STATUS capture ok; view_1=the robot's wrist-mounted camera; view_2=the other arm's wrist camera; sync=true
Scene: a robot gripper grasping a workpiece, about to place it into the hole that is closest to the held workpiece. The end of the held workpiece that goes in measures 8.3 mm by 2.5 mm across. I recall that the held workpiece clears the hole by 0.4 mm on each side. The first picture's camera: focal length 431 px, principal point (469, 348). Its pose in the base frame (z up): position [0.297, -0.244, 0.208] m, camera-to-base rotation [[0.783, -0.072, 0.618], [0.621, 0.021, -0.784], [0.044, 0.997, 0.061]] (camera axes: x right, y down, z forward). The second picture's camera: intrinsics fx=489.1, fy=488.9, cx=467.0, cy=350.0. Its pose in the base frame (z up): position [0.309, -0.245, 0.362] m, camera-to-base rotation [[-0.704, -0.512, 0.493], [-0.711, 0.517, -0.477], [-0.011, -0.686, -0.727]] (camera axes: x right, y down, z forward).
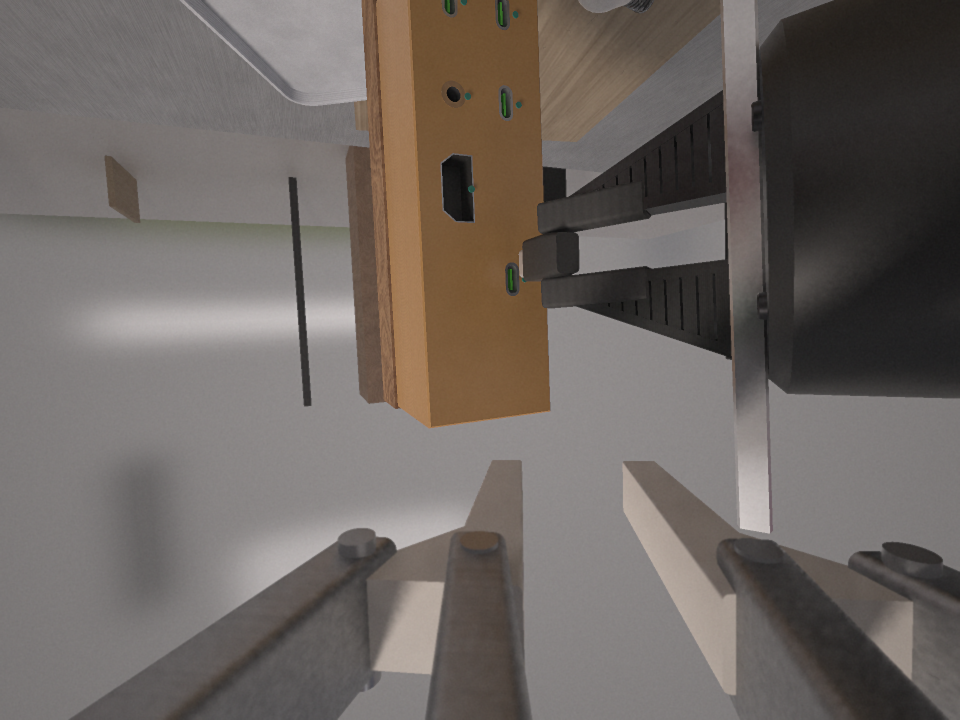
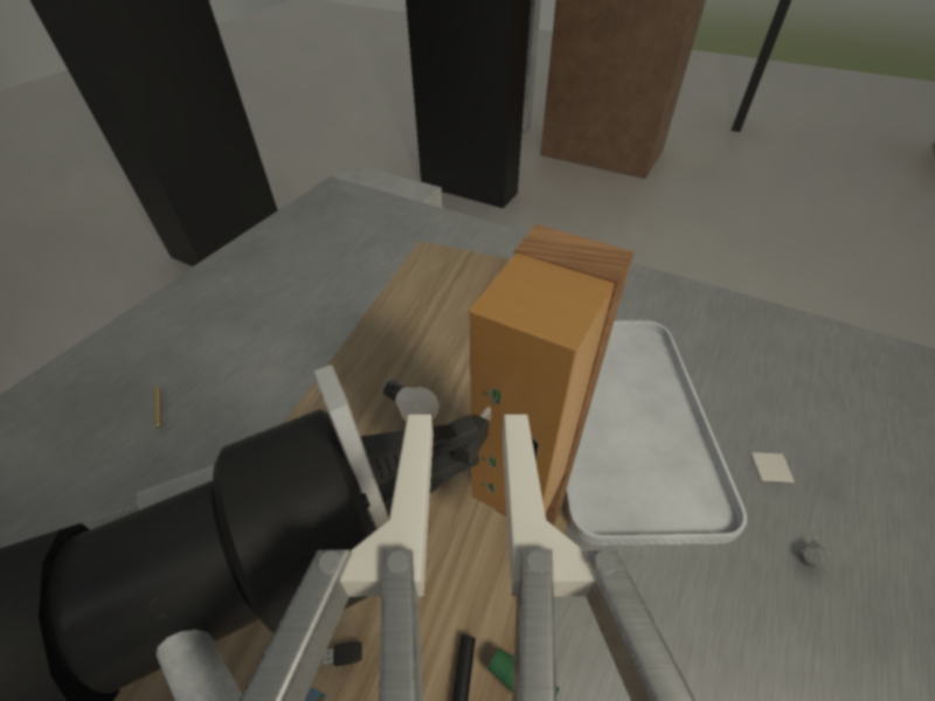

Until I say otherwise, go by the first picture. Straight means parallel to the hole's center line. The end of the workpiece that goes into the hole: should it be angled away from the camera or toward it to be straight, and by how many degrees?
Toward the camera, 2°
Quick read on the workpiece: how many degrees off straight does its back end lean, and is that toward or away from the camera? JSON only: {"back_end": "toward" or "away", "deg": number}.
{"back_end": "toward", "deg": 2}
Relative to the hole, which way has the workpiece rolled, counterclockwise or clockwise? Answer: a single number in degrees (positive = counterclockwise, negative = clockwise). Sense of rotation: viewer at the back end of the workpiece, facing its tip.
0
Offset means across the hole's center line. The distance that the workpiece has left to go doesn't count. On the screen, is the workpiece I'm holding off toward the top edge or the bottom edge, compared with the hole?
top
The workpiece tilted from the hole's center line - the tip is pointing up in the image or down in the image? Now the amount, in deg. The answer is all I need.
1° up
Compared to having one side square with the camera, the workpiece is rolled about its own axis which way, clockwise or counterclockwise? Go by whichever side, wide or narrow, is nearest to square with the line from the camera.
clockwise
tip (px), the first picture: (522, 263)
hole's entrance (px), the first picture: (512, 279)
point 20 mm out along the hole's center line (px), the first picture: (546, 271)
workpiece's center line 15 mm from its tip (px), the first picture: (548, 257)
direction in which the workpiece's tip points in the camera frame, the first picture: [-0.36, -0.07, 0.93]
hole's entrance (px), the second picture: (495, 396)
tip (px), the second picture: (488, 412)
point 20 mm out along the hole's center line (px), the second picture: (473, 430)
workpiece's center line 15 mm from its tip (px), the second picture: (472, 438)
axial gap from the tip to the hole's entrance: 6.4 mm
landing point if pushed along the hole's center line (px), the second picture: (495, 402)
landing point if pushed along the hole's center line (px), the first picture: (512, 266)
